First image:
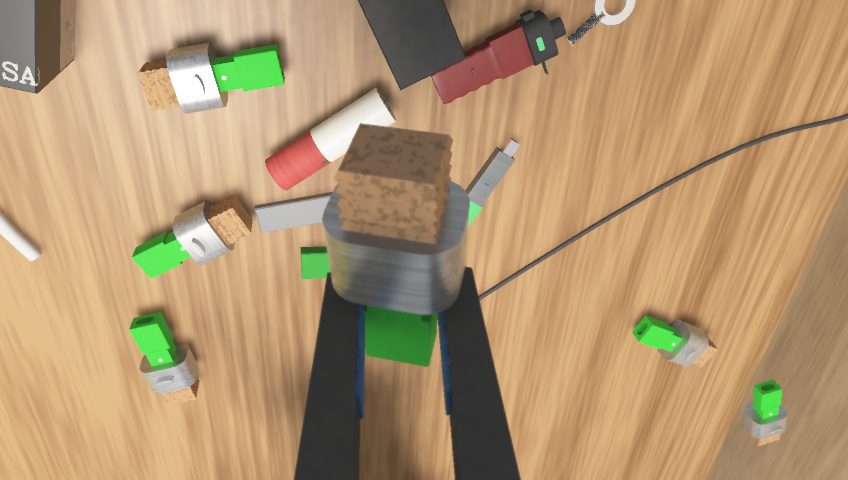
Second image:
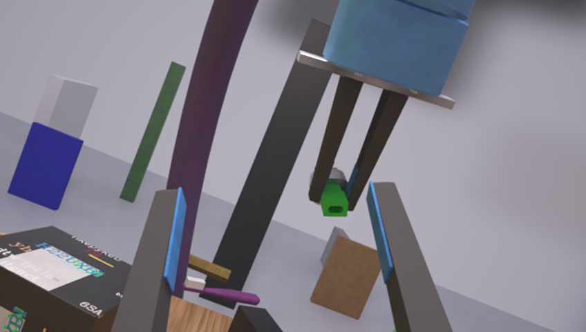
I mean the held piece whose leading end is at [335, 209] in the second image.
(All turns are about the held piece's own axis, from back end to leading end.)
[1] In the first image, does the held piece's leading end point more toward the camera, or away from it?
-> away
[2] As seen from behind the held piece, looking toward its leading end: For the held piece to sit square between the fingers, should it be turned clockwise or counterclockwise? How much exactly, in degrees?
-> 15° counterclockwise
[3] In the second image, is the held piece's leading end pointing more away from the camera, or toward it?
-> toward
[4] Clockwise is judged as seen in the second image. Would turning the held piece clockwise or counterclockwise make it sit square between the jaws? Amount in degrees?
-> 15° clockwise
